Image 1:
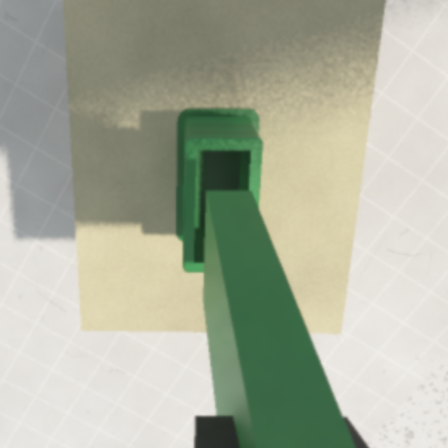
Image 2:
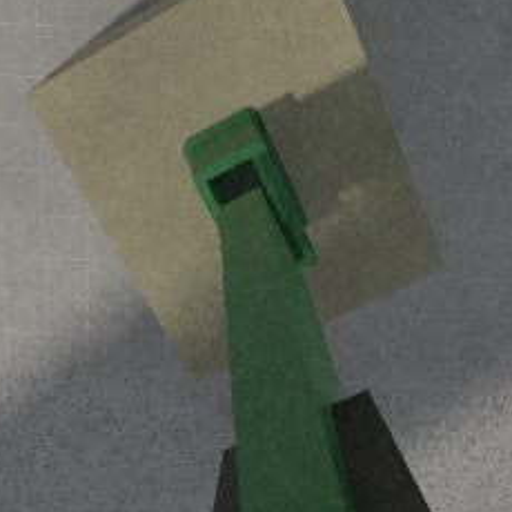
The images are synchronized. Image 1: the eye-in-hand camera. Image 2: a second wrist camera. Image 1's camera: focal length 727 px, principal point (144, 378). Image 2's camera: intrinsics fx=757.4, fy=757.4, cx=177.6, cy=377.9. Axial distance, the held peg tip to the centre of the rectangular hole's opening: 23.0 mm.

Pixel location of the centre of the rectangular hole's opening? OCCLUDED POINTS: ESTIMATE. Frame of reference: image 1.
(221, 208)
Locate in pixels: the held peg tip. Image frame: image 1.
(225, 246)
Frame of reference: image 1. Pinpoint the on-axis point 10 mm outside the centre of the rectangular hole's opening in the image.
(223, 220)
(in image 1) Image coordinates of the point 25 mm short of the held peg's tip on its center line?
(236, 291)
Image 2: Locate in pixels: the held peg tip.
(263, 247)
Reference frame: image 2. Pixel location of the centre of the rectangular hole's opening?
(257, 220)
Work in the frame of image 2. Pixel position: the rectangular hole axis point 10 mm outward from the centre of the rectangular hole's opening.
(261, 234)
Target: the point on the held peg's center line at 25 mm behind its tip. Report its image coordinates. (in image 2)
(274, 295)
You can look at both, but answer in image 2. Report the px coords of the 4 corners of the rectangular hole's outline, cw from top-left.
(206, 181), (256, 154), (305, 258), (257, 281)
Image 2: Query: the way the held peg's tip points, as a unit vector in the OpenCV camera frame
[0.02, -0.48, 0.87]
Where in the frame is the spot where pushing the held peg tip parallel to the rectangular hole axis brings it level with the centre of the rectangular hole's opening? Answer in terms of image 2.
(254, 214)
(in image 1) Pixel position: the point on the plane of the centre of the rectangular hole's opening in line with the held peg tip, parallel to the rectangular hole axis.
(220, 215)
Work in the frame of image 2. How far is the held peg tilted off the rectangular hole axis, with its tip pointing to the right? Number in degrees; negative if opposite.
1
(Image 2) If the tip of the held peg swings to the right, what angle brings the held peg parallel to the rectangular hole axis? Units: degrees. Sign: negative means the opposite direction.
-1
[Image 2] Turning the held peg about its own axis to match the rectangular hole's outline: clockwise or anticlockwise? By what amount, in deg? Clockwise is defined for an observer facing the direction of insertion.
0 degrees
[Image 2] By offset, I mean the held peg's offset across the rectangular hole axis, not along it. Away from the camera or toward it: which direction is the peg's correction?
Away from the camera.
